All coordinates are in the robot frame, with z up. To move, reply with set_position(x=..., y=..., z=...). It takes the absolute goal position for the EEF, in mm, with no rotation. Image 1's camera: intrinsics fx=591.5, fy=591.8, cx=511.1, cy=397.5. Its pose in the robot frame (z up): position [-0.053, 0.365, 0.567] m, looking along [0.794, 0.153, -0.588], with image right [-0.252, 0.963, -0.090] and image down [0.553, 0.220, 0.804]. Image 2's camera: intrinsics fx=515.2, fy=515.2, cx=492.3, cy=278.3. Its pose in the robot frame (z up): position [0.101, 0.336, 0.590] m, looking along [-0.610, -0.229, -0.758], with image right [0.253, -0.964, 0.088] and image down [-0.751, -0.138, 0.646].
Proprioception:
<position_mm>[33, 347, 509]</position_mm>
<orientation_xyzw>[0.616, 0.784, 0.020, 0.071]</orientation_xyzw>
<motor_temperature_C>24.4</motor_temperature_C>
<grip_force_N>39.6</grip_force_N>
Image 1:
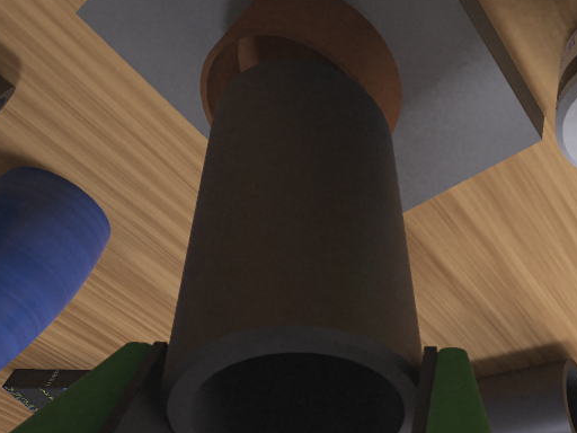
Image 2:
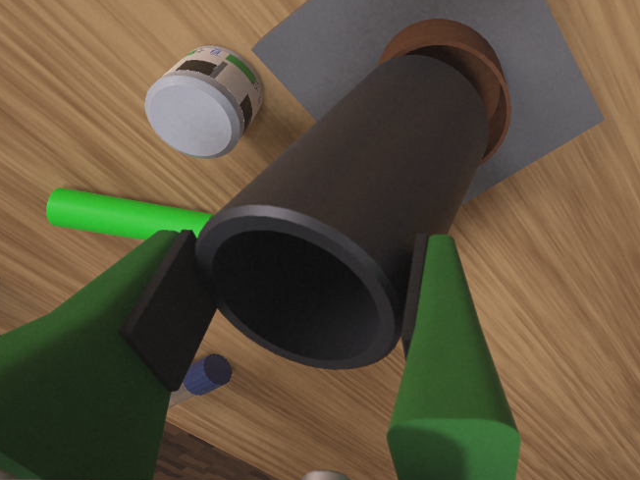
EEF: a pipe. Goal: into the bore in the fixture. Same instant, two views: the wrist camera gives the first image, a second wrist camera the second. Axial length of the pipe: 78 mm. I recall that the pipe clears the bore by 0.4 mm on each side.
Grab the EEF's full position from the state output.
[33, 347, 509]

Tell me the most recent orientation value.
[0.616, 0.784, 0.020, 0.071]
